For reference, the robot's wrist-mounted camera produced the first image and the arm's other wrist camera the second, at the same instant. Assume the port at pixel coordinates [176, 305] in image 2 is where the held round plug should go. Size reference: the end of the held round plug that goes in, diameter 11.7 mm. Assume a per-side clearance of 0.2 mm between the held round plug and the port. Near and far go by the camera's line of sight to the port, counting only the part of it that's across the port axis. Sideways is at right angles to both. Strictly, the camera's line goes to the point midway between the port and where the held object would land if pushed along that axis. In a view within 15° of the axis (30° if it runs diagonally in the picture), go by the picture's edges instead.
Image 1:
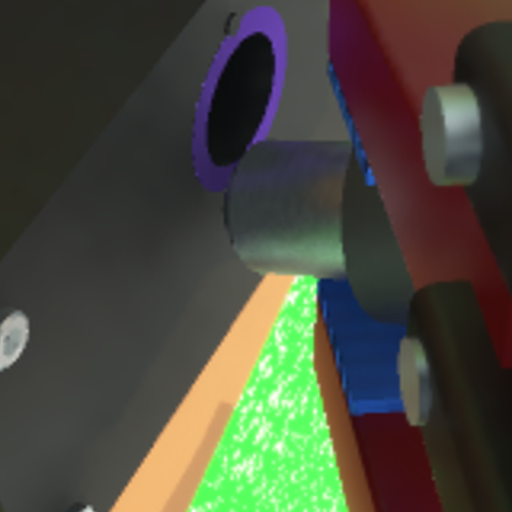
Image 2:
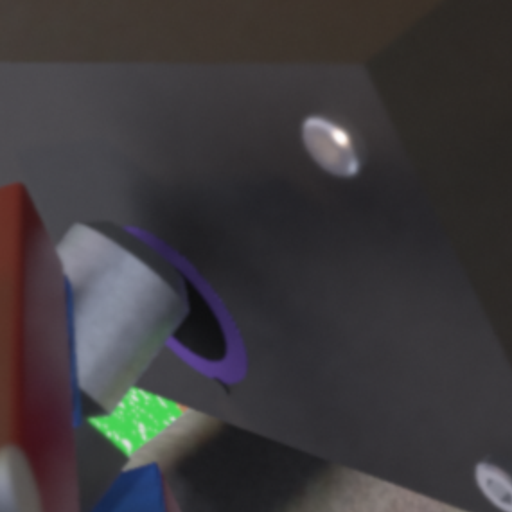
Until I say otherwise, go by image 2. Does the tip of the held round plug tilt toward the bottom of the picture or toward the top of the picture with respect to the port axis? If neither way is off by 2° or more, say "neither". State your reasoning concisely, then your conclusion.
Tip at [143, 251]
10 mm back along its center line: [69, 348]
If it were straight, that would be at [52, 325]
The difference has a component of 28.5 px toward the bottom of the picture
At about 12.59 px/mm, that's 28.5 / 12.59 = 2.3 mm
Its rear end leans asin(2.3 / 10) = 13° that way, so its tip points toward the top of the picture
=> up

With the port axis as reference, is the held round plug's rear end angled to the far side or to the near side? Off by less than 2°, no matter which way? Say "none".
far side

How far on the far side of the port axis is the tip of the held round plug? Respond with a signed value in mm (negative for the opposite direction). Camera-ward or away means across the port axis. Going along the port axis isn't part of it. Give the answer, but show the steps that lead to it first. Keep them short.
Image 2: tip at [143, 251], port at [176, 305]
Image 1: tip at [248, 205], port at [241, 100]
Let g be the gap along the axis, d the offset away from image 2's camera, and s the offset downward in image 2
s ≈ -5.2 mm
In image 2 it looks -0.7 mm out along the axis: 0.93 g + 0.37 d + 0.01 s = -0.7
In image 1 it looks 8.7 mm across the axis (down is positive): -0.97 d - 0.24 s = 8.7
Solving: g = 2.4 mm, d = -7.7 mm
=> -7.7

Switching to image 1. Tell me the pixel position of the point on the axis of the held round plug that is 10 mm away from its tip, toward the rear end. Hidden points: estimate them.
[350, 210]

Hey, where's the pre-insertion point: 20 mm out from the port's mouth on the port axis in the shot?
[463, 168]

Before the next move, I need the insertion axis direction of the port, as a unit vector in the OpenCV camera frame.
[-0.81, -0.30, 0.50]

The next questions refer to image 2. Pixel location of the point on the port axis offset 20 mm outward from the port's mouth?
[2, 450]

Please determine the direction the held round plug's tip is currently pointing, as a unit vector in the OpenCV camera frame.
[0.62, -0.77, 0.17]

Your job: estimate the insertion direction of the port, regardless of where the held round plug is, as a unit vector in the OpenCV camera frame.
[0.76, -0.56, 0.35]

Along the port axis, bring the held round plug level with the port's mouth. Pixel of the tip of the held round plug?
[163, 235]

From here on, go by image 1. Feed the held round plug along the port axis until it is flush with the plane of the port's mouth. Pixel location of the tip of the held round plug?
[225, 197]

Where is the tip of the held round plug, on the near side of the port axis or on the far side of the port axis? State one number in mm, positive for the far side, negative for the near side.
3.6

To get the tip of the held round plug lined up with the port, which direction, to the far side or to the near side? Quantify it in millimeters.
3.6 mm to the near side
